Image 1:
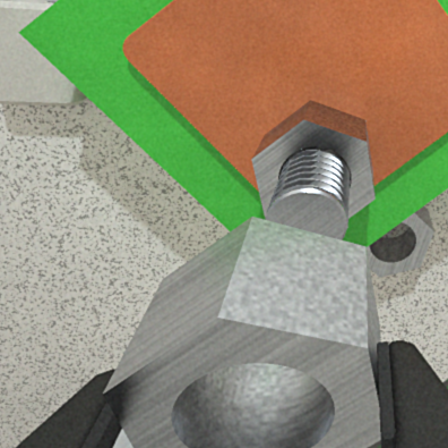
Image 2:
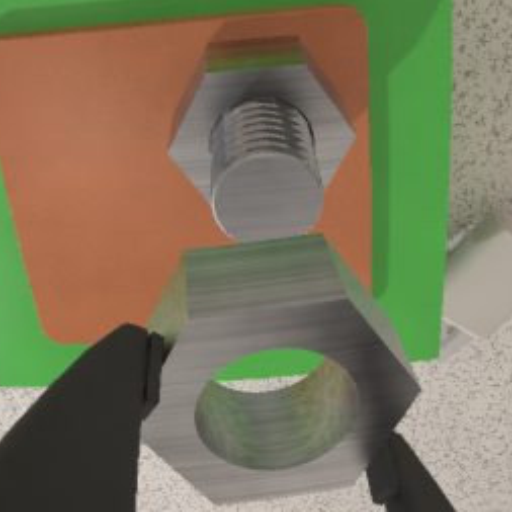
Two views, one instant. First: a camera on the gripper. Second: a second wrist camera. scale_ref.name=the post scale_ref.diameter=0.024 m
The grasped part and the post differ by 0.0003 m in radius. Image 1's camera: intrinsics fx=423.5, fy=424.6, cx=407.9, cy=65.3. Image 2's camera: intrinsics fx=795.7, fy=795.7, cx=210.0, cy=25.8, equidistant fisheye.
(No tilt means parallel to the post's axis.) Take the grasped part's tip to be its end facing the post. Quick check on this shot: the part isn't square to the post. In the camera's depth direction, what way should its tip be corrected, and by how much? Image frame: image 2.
Toward the camera, 5.3°

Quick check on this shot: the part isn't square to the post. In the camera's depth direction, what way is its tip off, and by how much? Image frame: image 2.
Away from the camera, 5.3°

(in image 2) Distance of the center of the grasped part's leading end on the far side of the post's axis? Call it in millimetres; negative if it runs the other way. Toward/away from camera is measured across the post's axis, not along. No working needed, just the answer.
5.9

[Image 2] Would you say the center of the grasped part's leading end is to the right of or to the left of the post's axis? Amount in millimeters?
Left, 3.0 mm
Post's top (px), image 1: x=306, y=226
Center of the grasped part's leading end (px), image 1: x=278, y=302
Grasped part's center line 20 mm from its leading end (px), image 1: x=255, y=414
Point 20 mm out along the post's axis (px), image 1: x=296, y=277
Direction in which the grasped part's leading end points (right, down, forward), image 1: [-0.11, -0.36, 0.93]
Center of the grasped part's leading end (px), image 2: x=262, y=337
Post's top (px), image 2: x=267, y=203
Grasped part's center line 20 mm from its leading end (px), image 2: x=277, y=411
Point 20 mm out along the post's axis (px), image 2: x=273, y=260
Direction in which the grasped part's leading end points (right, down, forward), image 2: [-0.05, -0.22, 0.97]
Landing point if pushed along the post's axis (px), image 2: x=255, y=228
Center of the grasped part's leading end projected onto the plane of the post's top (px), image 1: x=300, y=206

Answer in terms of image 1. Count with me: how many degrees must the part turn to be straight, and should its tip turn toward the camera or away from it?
6.8 degrees, away from the camera.

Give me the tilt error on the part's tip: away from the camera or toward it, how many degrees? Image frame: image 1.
Toward the camera, 6.8°
